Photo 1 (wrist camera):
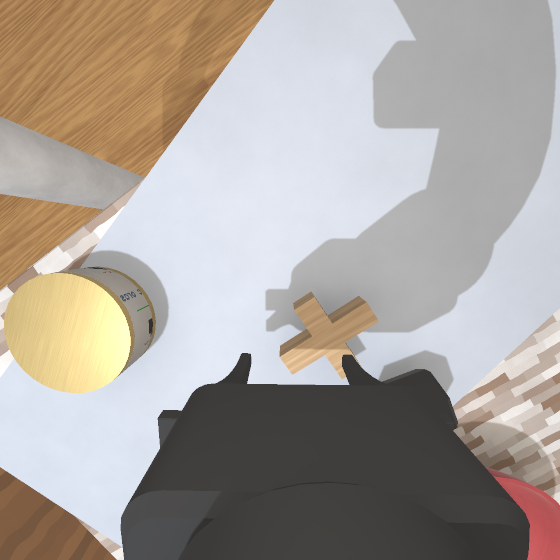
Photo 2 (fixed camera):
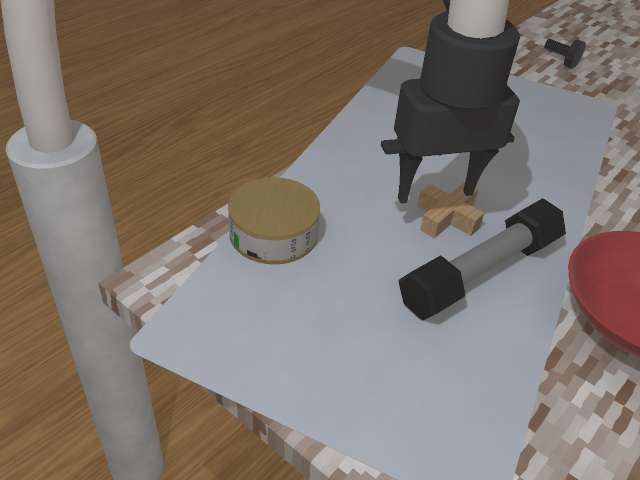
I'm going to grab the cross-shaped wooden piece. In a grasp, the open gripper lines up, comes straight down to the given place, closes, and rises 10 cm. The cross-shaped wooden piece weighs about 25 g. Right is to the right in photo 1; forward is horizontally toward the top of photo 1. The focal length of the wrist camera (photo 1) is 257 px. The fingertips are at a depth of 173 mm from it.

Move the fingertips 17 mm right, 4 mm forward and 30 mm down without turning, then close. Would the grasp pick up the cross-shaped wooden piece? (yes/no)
yes

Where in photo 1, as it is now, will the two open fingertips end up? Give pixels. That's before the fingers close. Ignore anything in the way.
(278, 336) and (356, 337)

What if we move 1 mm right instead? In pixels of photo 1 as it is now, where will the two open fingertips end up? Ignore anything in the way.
(252, 359) and (342, 360)

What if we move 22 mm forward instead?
(250, 329) and (343, 330)
